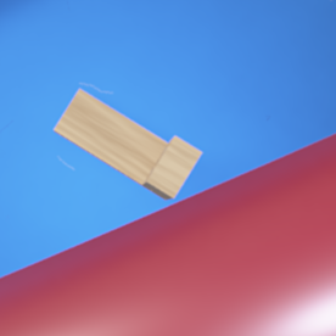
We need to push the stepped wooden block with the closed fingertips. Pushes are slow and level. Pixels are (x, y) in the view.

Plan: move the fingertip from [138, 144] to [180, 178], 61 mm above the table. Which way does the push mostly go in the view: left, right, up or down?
right

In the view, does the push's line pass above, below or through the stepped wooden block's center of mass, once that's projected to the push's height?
Through it

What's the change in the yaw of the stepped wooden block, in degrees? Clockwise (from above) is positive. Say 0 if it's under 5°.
0
